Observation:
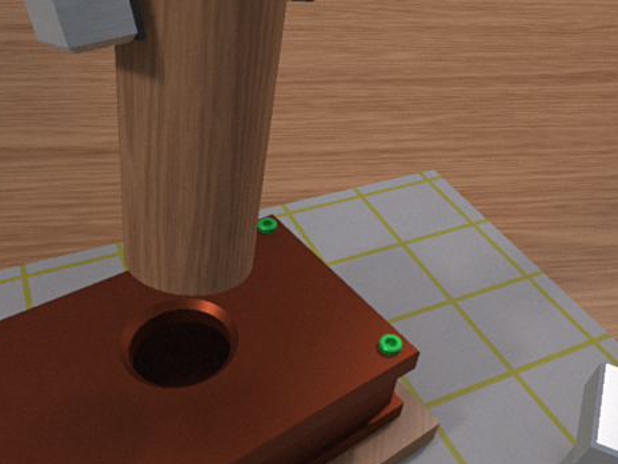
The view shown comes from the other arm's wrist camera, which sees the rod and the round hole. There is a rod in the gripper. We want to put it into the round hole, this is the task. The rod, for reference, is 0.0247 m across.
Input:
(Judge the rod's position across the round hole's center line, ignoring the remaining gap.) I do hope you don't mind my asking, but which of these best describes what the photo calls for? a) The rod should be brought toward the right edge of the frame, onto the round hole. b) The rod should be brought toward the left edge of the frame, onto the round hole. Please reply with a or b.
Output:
b
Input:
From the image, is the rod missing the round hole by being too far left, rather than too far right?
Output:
No
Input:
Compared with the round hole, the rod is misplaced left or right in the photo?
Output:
Right
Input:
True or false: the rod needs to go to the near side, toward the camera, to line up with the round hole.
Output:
False
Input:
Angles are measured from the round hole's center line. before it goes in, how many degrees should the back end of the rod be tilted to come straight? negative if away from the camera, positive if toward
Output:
+7°
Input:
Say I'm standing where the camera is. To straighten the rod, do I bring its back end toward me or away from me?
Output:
Toward
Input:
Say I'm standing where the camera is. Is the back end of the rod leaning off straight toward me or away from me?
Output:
Away
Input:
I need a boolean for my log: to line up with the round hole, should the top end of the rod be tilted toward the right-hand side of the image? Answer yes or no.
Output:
no
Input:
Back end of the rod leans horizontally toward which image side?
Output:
Right
